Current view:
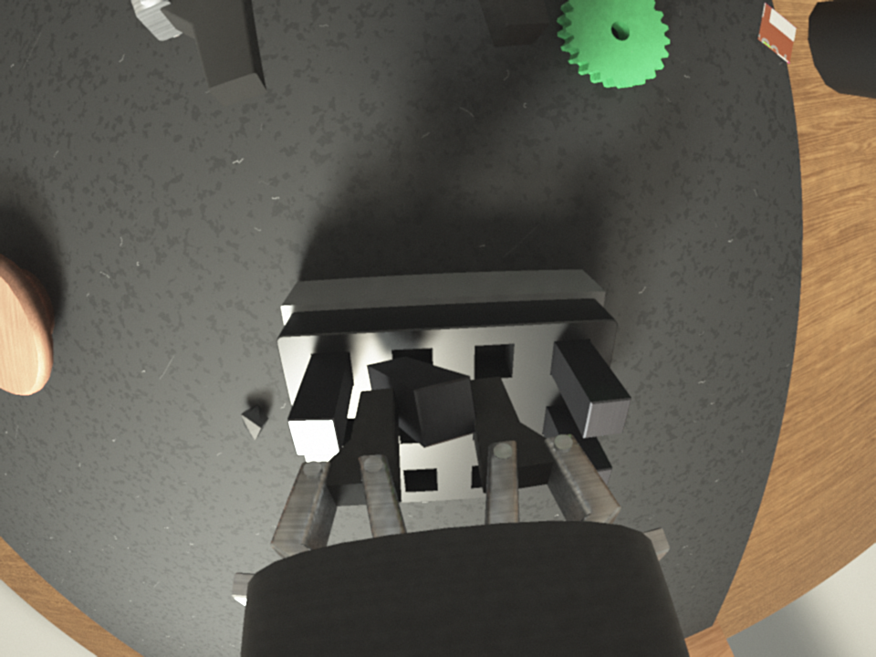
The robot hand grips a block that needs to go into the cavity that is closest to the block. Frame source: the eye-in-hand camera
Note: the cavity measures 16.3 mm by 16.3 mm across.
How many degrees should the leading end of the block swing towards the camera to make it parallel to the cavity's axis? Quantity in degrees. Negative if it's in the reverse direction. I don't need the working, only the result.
25
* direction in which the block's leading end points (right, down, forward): [-0.36, -0.03, 0.93]
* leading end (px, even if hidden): (389, 380)

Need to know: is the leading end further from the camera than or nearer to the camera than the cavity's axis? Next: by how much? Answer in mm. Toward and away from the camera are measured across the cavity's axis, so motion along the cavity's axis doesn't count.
0 mm
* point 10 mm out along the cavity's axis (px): (413, 380)
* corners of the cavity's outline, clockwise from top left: (391, 349), (432, 347), (433, 382), (394, 384)
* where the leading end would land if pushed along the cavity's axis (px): (390, 365)

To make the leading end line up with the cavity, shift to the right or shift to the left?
right

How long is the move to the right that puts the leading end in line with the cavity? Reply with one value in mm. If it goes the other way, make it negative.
9
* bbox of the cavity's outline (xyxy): [391, 347, 433, 384]
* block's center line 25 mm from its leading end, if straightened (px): (386, 421)
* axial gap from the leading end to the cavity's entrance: 11 mm
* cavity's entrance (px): (413, 366)

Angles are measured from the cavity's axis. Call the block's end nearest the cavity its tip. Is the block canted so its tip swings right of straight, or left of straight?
Left

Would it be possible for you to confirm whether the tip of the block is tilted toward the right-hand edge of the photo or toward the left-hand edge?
It is tilted toward the left-hand edge.

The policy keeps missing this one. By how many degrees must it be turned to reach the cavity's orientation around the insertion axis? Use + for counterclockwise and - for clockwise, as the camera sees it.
-3°
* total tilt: 30°
